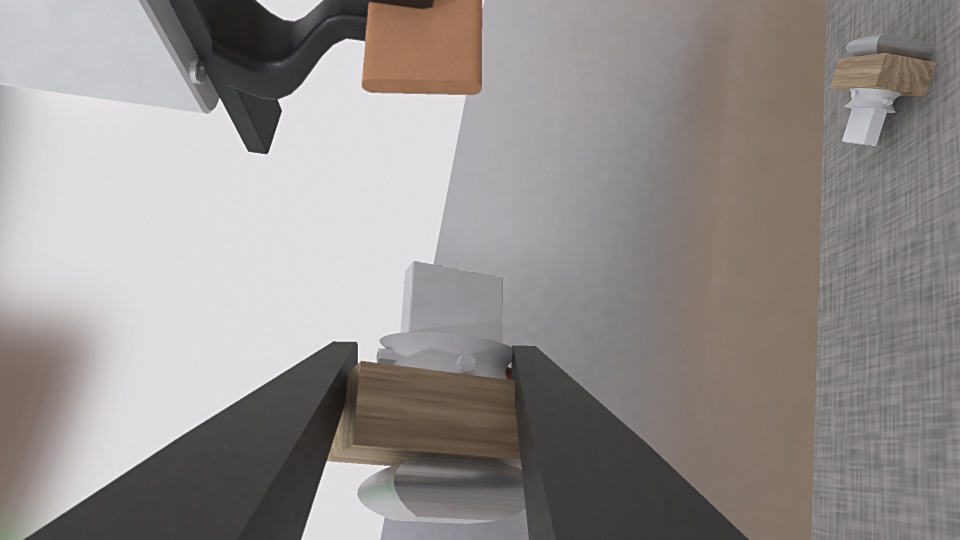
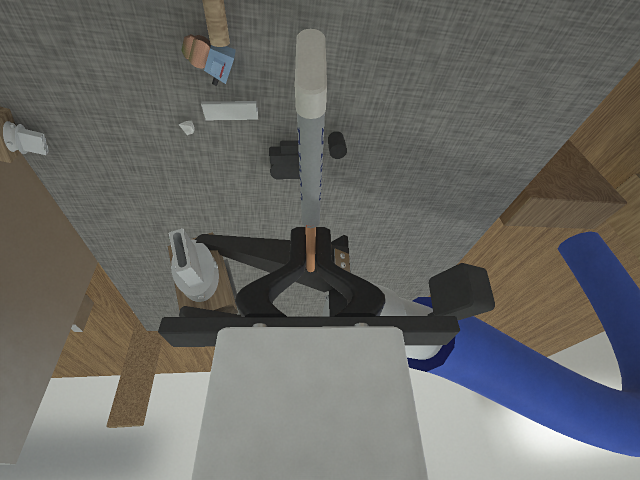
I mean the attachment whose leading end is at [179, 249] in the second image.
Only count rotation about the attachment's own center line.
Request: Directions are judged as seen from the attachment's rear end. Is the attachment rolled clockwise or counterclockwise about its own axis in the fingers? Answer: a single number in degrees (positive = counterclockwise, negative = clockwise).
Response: -21

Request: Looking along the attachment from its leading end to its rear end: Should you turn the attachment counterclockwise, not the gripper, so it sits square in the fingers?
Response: No

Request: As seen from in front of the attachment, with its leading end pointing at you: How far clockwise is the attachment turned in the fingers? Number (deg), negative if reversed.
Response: -21

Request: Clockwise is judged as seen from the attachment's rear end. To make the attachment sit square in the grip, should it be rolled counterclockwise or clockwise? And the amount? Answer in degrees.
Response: Counterclockwise, 21 degrees
